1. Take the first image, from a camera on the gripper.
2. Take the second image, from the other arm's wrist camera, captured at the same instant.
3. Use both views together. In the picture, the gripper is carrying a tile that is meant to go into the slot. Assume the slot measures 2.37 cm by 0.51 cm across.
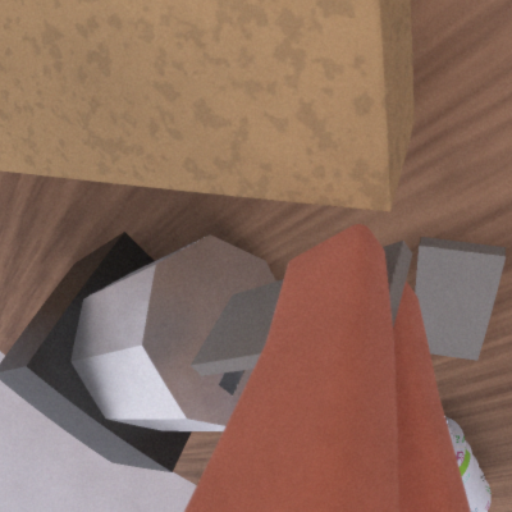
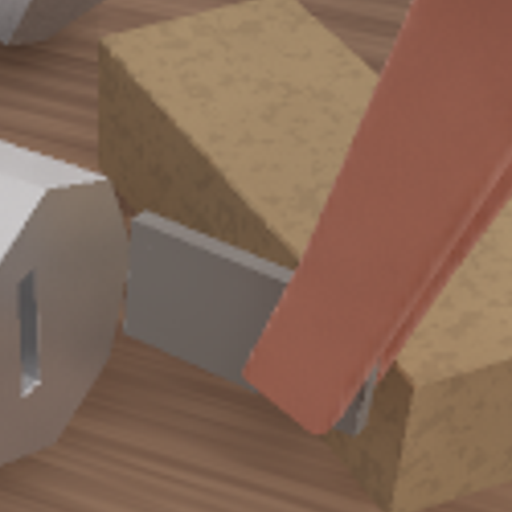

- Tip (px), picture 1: x=216, y=333
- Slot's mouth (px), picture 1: x=243, y=353
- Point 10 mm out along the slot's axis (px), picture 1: x=268, y=348
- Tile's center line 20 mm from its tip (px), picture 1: x=279, y=319
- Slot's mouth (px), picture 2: x=29, y=334
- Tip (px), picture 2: x=133, y=272
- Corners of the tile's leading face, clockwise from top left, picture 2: x=131, y=218, x=144, y=209, x=134, y=323, x=122, y=332
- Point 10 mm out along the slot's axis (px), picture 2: x=76, y=352
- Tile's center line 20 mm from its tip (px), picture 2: x=228, y=314
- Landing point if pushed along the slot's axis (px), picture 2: x=79, y=253
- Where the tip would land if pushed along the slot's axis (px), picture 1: x=189, y=340

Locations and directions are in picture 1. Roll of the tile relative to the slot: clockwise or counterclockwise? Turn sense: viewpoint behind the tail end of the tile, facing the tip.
Clockwise

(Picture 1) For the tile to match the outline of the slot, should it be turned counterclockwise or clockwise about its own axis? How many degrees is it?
4° counterclockwise

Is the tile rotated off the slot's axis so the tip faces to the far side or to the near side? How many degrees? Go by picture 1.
3° to the near side

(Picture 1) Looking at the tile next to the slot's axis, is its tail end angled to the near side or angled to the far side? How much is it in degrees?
3° to the far side

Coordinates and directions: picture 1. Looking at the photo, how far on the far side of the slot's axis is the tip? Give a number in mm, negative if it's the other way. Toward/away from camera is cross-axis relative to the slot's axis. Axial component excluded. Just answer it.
-16.3

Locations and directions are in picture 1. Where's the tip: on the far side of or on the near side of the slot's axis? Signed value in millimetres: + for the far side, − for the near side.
-16.3

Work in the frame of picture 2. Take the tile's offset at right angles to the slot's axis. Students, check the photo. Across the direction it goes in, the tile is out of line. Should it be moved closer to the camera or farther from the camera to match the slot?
Closer

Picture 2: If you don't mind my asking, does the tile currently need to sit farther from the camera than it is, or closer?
closer
